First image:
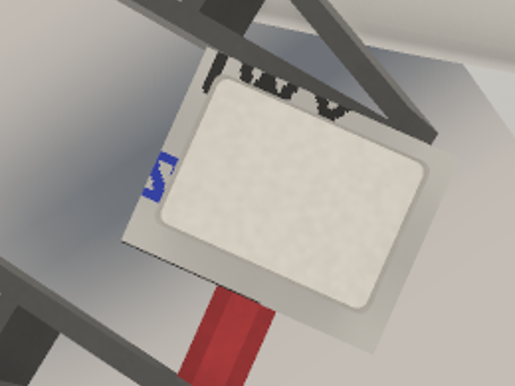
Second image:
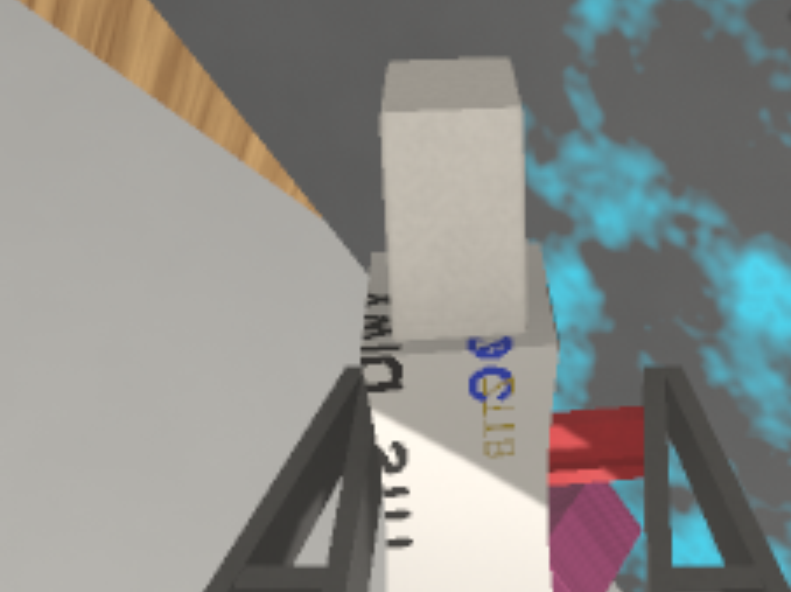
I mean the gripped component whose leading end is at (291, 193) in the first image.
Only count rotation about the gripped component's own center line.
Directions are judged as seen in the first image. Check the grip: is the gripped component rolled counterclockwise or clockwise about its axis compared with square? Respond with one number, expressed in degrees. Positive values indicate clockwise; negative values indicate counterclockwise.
-8
